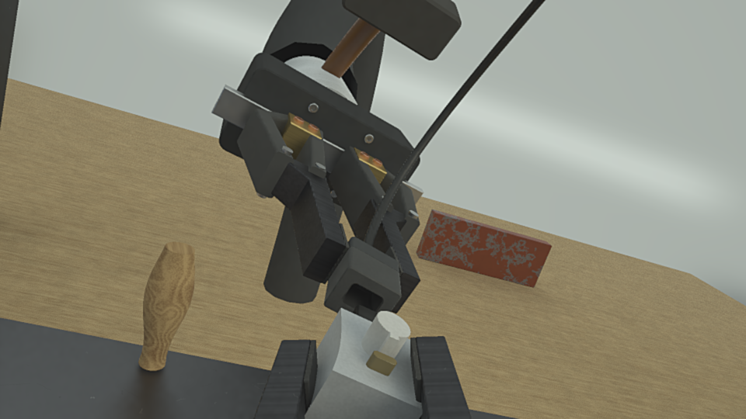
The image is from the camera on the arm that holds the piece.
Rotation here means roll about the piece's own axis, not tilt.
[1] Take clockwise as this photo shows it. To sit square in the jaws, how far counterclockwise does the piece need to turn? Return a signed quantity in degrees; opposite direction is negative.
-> 29
